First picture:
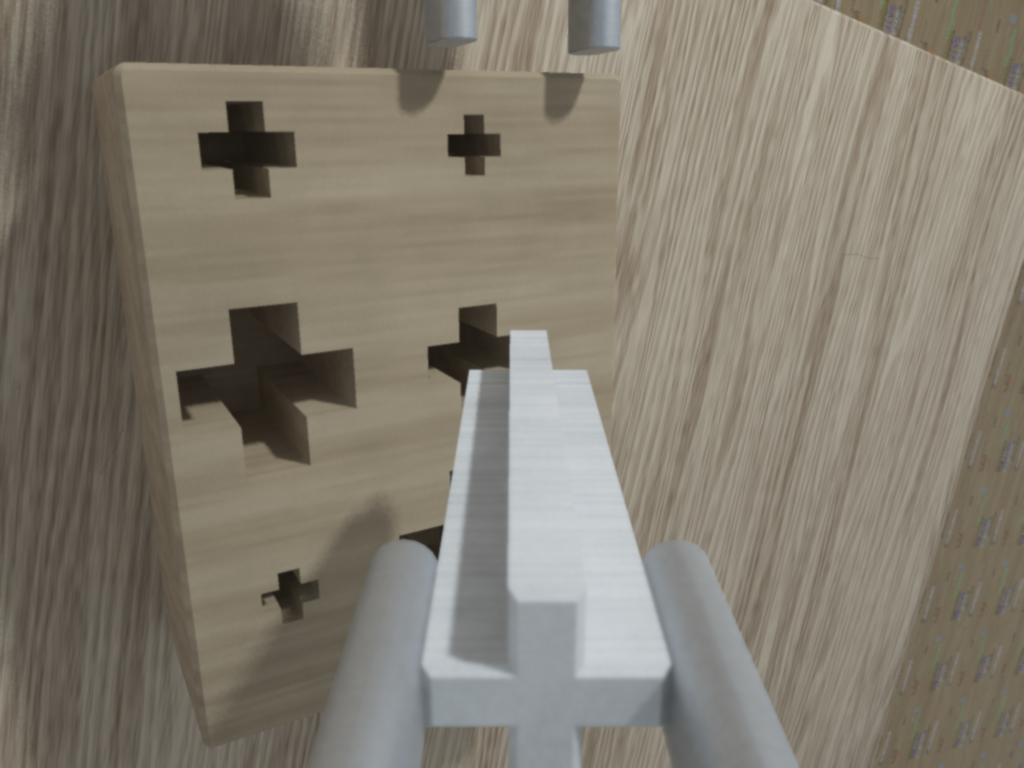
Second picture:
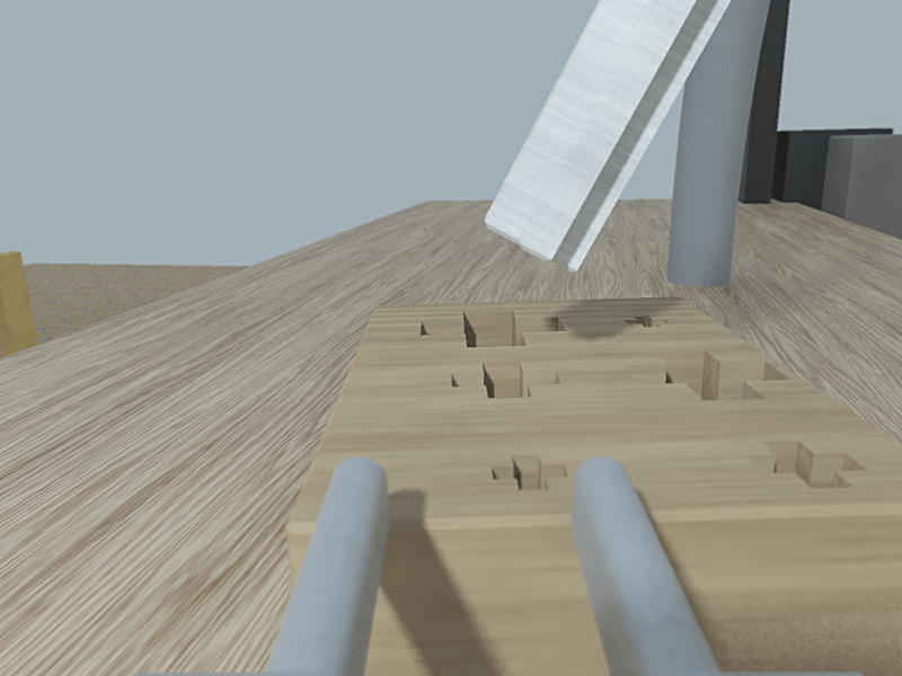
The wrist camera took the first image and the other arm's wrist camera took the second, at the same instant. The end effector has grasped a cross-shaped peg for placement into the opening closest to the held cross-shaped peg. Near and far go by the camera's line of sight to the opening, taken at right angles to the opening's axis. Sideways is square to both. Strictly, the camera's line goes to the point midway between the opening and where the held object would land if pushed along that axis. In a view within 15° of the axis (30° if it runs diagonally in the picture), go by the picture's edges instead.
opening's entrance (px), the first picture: (478, 359)
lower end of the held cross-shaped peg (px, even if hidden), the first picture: (527, 385)
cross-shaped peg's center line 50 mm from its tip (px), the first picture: (531, 454)
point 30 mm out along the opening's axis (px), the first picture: (524, 382)
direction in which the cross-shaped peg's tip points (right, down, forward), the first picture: [0.00, -0.30, 0.95]
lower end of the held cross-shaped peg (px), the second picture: (528, 248)
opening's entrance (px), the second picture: (505, 378)
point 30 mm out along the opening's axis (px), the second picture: (504, 291)
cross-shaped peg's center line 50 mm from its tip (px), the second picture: (609, 99)
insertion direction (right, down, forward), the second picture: [0.02, 0.96, 0.27]
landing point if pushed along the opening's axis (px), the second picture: (527, 381)
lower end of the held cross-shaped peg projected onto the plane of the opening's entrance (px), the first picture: (458, 350)
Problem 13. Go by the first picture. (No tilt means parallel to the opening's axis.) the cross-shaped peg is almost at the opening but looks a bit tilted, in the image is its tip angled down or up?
its tip is angled up.
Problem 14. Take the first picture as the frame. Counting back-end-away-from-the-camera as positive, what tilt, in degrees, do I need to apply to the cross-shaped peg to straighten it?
25 degrees
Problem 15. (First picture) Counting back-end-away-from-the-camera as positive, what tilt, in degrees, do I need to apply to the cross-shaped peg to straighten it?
25 degrees
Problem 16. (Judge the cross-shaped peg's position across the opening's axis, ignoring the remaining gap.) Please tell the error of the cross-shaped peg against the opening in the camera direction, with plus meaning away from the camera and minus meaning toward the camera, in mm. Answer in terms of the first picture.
-8.3 mm
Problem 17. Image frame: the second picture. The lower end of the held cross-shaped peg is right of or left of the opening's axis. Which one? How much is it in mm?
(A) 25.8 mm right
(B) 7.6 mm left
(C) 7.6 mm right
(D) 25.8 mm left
C
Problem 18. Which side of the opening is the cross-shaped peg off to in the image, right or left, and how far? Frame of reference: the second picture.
Right, 7.6 mm
